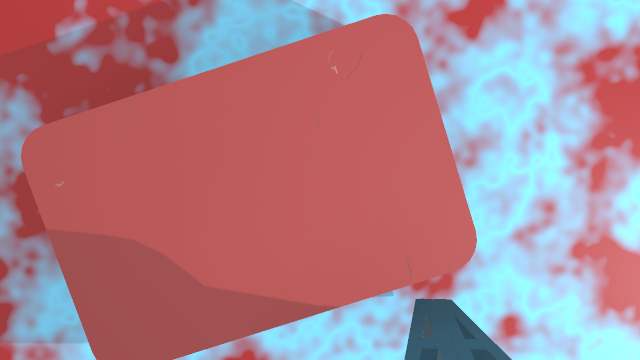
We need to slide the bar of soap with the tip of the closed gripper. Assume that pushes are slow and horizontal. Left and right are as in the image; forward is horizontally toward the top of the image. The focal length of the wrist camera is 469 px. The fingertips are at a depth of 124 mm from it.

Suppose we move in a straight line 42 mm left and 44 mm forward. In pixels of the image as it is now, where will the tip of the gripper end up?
[273, 145]

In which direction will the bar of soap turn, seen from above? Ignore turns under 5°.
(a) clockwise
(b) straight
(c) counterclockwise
c
